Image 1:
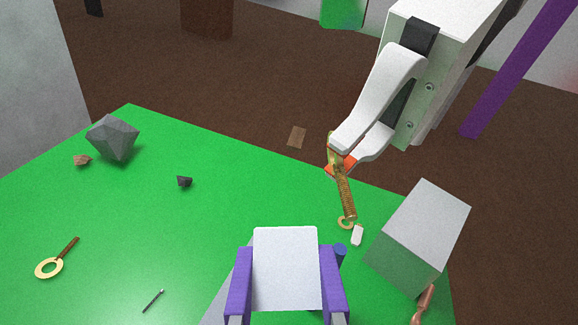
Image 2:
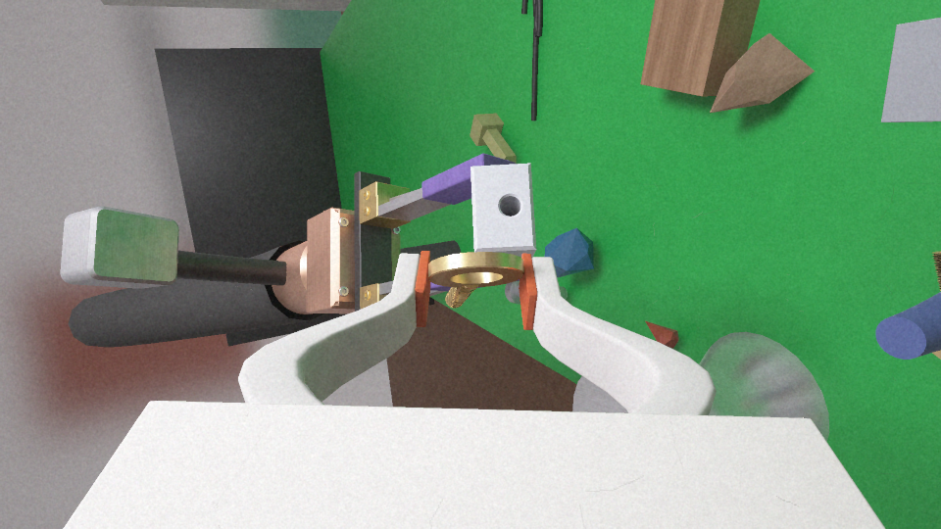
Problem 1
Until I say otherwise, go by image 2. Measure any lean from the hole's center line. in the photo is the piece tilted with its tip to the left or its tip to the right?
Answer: left
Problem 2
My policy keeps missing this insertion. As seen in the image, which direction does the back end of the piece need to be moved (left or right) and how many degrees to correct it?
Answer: Left, 12 degrees
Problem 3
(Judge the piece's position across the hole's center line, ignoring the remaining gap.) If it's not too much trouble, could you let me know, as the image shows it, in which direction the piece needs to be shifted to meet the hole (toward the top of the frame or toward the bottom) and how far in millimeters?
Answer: Toward the top of the frame, 31.6 mm
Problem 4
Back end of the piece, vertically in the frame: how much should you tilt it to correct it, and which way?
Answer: 5°, down
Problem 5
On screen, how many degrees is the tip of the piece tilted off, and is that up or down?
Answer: 5°, down
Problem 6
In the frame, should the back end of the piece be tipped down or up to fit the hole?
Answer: down
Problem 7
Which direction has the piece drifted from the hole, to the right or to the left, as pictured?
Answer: It has drifted to the left.
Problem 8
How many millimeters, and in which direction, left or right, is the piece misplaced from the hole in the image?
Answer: 18.8 mm, left
